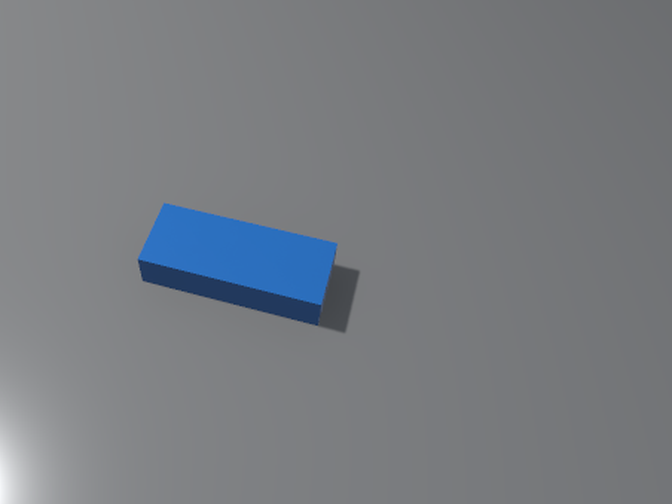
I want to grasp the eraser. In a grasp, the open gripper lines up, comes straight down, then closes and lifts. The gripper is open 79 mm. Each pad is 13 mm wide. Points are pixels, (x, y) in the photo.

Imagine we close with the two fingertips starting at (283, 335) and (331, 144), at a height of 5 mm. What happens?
It's held firmly, and lifts cleanly.
